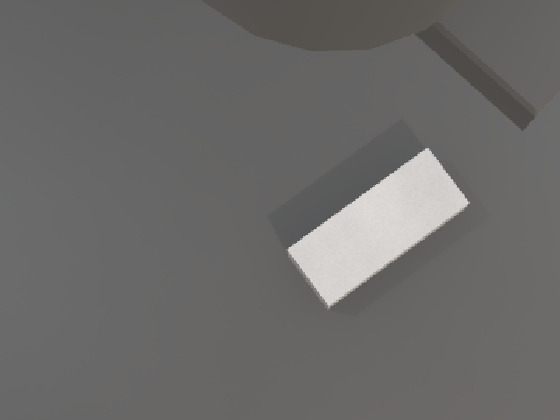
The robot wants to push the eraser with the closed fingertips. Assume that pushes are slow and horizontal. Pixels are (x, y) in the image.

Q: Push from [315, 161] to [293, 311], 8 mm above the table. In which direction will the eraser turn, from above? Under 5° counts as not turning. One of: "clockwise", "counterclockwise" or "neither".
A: counterclockwise
